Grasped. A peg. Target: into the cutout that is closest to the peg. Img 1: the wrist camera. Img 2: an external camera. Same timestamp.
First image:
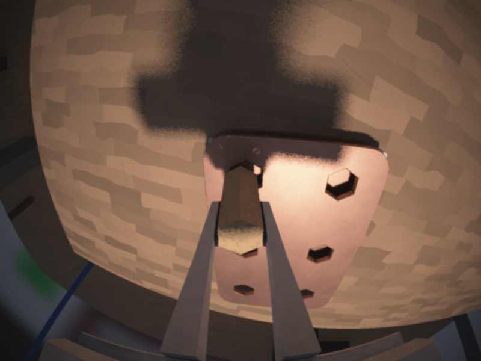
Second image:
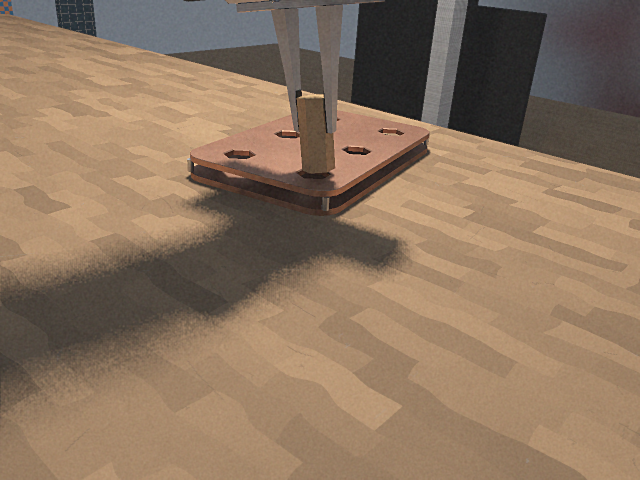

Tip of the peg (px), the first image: (240, 182)
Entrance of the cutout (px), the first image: (246, 177)
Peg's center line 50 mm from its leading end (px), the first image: (240, 235)
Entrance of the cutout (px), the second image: (313, 173)
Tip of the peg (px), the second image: (318, 169)
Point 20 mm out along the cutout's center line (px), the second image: (314, 146)
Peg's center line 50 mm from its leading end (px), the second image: (314, 98)
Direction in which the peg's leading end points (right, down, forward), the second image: [0.07, 0.93, 0.36]
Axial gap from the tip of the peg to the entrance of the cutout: 3 mm
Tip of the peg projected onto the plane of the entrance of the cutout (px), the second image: (318, 173)
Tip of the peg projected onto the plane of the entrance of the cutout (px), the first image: (241, 179)

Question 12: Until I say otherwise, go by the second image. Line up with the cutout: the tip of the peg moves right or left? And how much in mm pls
Left, 4 mm

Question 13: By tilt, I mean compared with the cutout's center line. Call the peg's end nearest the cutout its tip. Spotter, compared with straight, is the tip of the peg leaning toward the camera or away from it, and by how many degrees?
Toward the camera, 5°

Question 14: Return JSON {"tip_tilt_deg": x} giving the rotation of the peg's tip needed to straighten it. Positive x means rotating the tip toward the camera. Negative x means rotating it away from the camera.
{"tip_tilt_deg": -5}

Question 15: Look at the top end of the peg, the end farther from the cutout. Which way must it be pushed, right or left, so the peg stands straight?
Right

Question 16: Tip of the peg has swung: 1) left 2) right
2

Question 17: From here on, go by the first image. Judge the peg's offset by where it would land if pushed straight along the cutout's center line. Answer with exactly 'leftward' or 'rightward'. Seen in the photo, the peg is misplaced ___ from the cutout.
leftward

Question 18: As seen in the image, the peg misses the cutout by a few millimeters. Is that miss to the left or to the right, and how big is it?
To the left, 3 mm
